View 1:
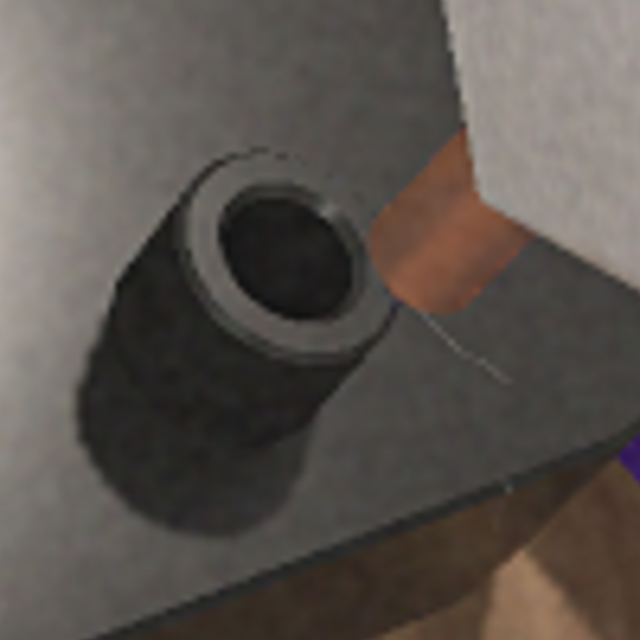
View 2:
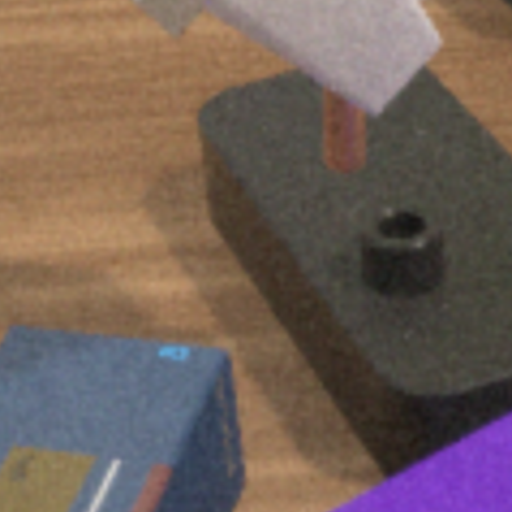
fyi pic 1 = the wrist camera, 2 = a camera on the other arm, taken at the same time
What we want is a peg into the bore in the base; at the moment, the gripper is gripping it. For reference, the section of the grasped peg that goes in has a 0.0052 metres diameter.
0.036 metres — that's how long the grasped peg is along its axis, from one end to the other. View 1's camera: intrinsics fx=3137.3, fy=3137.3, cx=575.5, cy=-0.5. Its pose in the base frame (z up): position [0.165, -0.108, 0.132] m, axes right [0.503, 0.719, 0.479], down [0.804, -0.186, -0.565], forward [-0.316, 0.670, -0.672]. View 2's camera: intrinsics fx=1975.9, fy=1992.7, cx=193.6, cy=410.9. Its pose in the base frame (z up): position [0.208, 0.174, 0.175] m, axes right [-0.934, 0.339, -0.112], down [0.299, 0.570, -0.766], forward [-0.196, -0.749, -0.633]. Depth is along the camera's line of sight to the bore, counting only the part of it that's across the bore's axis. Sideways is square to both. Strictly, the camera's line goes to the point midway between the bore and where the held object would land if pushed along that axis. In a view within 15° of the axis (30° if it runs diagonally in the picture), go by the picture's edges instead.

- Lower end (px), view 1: [412, 271]
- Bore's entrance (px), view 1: [294, 251]
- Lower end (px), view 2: [345, 163]
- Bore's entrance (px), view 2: [400, 223]
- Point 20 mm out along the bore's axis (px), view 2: [393, 90]
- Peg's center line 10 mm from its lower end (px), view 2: [344, 101]
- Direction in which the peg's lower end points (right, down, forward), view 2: [0.06, 0.69, 0.72]
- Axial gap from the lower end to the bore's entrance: 9.7 mm
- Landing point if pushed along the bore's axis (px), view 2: [349, 226]
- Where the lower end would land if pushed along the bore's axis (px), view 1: [313, 384]
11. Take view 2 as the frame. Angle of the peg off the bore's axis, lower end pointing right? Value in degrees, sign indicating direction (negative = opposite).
-3
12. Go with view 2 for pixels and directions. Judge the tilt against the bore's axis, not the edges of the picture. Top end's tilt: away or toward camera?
toward
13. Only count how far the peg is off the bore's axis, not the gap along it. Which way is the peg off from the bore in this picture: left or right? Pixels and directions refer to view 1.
right
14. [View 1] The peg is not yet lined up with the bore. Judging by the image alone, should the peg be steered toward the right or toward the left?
Toward the left
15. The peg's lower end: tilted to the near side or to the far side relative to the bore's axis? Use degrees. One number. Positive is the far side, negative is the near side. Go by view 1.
-7
